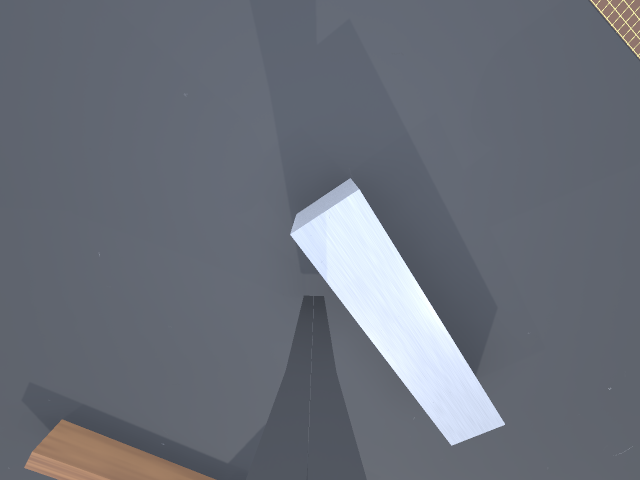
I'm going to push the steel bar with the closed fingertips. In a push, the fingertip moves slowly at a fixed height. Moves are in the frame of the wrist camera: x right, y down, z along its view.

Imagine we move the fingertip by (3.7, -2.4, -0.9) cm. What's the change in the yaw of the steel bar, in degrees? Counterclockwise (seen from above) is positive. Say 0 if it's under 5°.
-20
